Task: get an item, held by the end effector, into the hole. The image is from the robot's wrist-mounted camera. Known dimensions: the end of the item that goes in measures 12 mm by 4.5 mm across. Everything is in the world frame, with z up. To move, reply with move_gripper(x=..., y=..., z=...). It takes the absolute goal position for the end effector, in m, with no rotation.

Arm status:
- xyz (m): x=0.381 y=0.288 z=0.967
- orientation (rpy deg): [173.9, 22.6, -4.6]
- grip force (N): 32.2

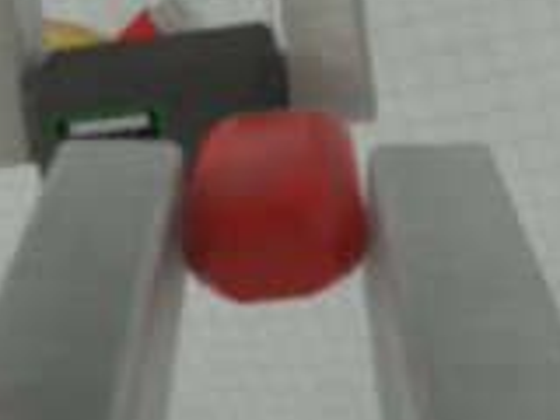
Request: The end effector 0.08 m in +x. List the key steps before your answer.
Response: Now at x=0.381 y=0.288 z=0.967
Move by x=0.080 y=0.000 z=0.000
x: 0.381 + 0.080 = 0.461
y: 0.288 + 0.000 = 0.288
z: 0.967 + 0.000 = 0.967
Answer: move_gripper(x=0.461, y=0.288, z=0.967)
